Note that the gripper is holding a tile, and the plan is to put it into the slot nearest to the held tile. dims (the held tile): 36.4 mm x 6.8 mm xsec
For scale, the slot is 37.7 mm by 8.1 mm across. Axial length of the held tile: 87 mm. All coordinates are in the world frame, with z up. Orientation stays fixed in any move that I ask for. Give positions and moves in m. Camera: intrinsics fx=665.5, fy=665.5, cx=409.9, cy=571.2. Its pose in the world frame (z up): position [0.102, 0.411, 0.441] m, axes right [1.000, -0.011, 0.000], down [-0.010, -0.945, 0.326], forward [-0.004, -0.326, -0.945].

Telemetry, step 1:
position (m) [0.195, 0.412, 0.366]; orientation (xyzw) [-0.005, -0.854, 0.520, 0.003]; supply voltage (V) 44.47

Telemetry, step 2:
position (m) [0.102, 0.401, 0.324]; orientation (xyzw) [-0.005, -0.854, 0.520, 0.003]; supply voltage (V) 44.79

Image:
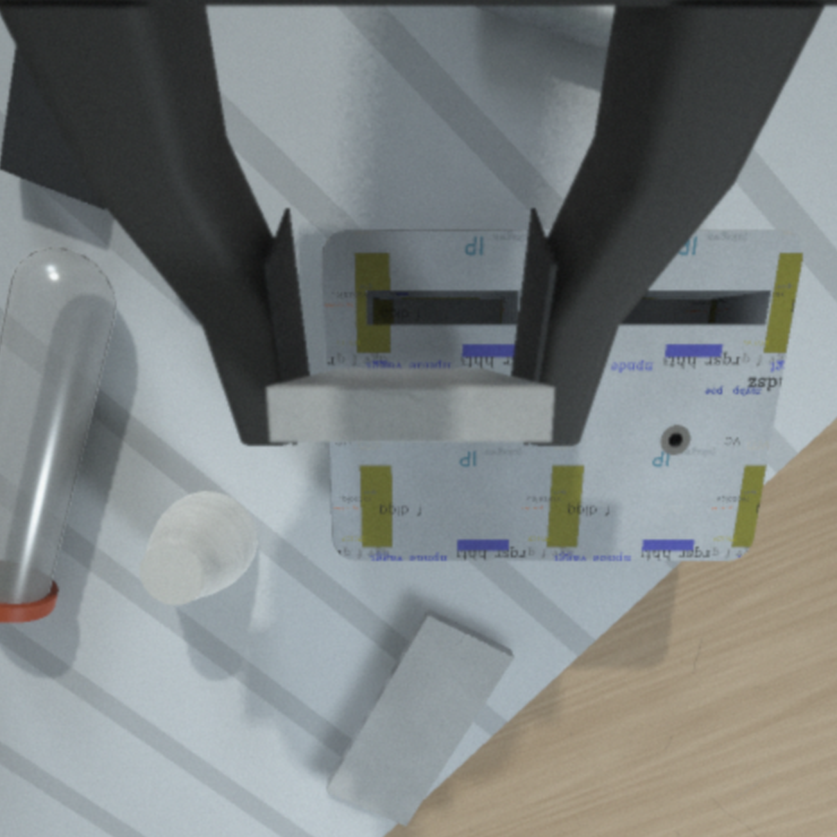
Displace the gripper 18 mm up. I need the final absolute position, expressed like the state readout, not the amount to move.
[0.102, 0.401, 0.342]

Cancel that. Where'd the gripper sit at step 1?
[0.195, 0.412, 0.366]

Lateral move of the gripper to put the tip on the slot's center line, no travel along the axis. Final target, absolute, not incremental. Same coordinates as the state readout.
[0.110, 0.419, 0.324]
